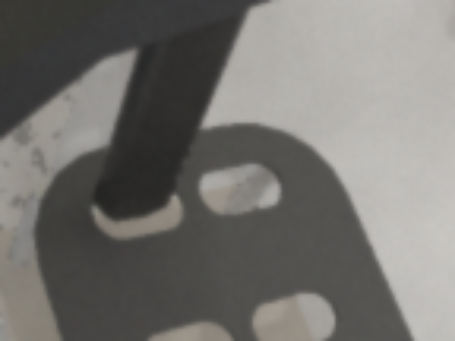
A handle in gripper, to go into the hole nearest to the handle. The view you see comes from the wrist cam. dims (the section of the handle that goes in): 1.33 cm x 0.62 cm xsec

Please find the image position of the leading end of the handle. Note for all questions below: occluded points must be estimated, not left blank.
x=127, y=210
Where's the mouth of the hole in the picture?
x=139, y=208
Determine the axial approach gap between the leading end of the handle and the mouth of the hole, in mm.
0.5
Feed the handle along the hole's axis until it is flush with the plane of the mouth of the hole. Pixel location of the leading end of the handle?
x=127, y=211
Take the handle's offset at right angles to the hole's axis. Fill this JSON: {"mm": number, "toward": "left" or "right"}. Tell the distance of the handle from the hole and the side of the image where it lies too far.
{"mm": 2.1, "toward": "left"}
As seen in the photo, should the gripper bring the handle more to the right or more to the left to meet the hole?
It should bring it more to the right.
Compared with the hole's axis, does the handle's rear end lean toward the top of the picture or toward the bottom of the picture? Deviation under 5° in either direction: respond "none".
up
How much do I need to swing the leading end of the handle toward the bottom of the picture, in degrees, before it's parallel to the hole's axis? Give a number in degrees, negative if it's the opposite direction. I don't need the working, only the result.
-9.8
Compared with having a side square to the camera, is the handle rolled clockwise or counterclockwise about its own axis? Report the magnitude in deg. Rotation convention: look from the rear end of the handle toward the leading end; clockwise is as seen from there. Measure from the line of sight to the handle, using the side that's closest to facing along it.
34.4° counterclockwise
